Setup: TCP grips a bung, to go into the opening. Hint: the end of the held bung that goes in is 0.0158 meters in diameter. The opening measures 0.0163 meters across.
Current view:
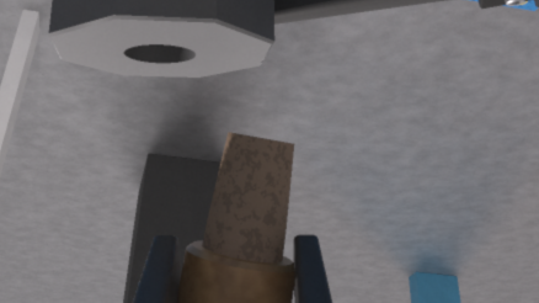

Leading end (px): (261, 137)
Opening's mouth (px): (160, 54)
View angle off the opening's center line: 74.9 degrees
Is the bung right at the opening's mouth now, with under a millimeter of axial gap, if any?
No
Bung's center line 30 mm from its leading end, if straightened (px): (262, 300)
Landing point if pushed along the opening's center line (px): (260, 43)
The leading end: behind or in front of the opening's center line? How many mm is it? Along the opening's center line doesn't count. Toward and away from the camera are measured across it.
In front, 10.0 mm
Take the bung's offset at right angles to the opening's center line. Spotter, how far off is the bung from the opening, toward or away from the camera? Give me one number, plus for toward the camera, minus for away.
+10.0 mm
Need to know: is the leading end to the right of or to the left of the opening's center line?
Right
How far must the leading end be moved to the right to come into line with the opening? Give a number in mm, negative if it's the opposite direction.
-22.1
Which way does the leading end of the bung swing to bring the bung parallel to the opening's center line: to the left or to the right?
Left
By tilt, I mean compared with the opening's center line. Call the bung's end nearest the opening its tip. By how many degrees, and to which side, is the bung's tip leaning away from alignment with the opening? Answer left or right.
9.6 degrees, right
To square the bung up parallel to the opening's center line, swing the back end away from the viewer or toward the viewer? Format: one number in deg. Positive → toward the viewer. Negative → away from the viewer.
9.2
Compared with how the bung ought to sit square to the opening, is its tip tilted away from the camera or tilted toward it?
Toward it
